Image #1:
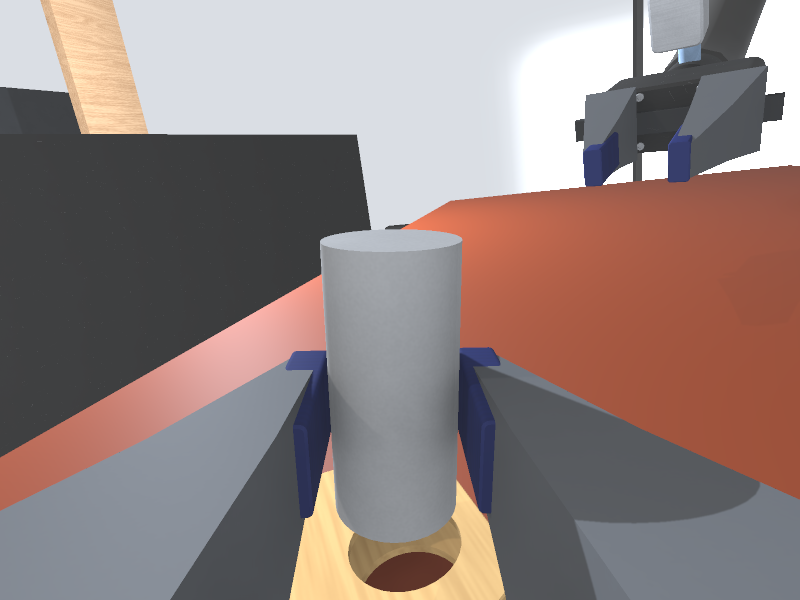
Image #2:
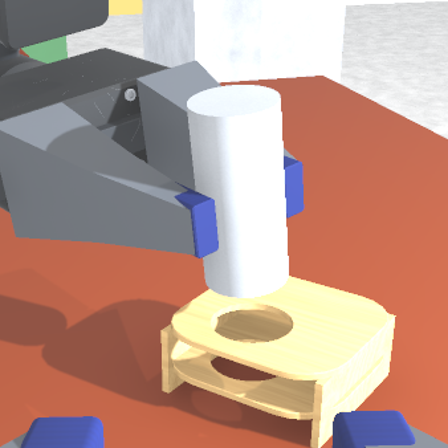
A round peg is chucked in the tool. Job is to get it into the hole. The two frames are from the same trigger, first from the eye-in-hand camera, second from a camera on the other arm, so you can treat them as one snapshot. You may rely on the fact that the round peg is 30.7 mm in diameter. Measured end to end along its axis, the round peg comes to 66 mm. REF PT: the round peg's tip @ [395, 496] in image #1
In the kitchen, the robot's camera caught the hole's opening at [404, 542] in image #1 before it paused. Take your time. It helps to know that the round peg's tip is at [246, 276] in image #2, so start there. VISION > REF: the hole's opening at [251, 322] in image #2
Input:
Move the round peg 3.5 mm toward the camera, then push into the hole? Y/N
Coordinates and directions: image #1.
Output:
No. That move goes the wrong way. Swing the round peg's top 7° left, pivoting on its tip. Shift the round peg 3.5 mm away from the camera. Then guide it straight in.
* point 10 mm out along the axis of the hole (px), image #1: [399, 512]
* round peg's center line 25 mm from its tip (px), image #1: [394, 409]
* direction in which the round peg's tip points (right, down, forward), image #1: [0.01, 0.96, 0.28]
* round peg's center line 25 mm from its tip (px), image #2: [242, 214]
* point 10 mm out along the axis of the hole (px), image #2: [252, 298]
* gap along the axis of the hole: 17.8 mm
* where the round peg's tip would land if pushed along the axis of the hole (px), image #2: [245, 318]
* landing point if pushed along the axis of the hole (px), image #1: [405, 552]
